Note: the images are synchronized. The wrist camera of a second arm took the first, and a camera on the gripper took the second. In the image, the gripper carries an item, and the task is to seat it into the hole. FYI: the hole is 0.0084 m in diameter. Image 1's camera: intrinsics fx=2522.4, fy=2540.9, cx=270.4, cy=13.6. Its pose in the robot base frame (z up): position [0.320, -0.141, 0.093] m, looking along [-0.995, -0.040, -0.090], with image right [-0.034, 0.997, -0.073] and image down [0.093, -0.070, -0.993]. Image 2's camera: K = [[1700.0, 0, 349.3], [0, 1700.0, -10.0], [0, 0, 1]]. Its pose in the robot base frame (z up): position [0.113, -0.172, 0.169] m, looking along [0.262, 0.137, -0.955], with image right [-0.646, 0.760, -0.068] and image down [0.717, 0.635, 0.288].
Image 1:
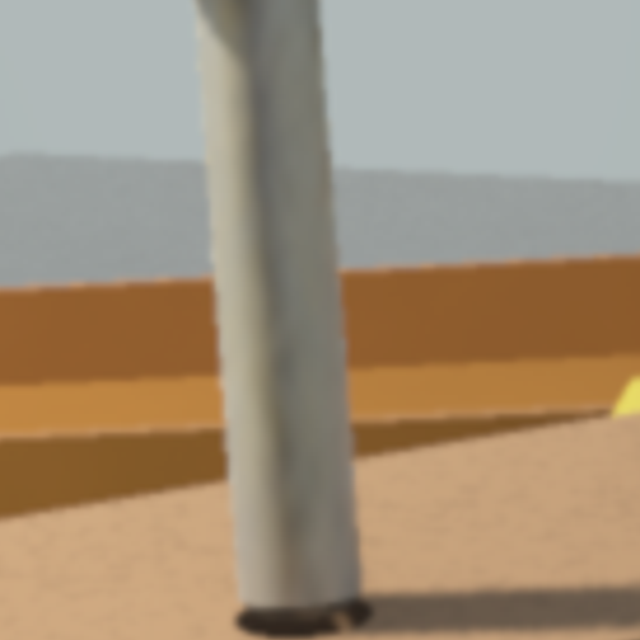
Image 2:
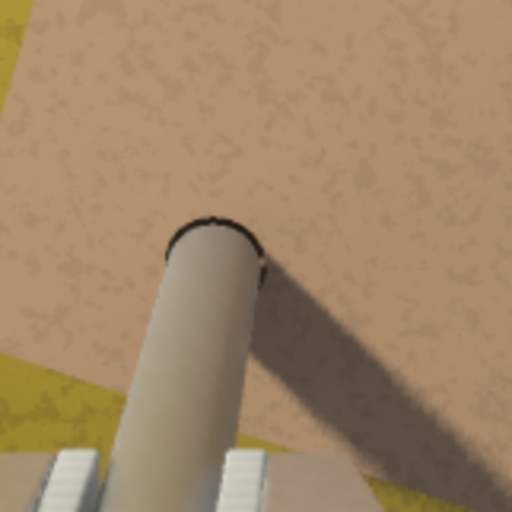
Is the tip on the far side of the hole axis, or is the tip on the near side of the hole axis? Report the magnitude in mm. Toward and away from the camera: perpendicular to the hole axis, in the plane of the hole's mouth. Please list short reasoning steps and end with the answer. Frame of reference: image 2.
Image 2: tip at (214, 264), hole at (215, 264)
Image 1: tip at (301, 609), hole at (303, 616)
Let g be the gap along the axis, d the offset away from image 2's camera, and s the offset to the right in image 2
s ≈ 0.0 mm
In image 2 it looks 0.1 mm out along the axis: 0.46 g + 0.89 d = 0.1
In image 1 it looks 0.4 mm out along the axis: 0.95 g - 0.3 d + 0.11 s = 0.4
Solving: g = 0.4 mm, d = -0.1 mm
Answer: 0.1 mm to the near side

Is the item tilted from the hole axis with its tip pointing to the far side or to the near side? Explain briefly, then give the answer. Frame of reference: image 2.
If it were straight, the item would be seen about 27° from end-on
It's seen about 21° from end-on
Its rear end leans 27 - 21 = 6° to the near side, so its tip points to the far side
Answer: Far side

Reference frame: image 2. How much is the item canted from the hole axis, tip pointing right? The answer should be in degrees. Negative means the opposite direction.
-2
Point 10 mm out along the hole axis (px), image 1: (291, 452)
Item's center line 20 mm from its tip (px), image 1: (277, 273)
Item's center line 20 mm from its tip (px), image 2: (192, 368)
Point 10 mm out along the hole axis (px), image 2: (196, 322)
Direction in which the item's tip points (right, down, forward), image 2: [0.00, -0.20, 0.98]
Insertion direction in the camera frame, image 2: [0.07, -0.29, 0.96]
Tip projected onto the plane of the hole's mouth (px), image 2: (215, 262)
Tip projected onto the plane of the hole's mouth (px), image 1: (302, 615)
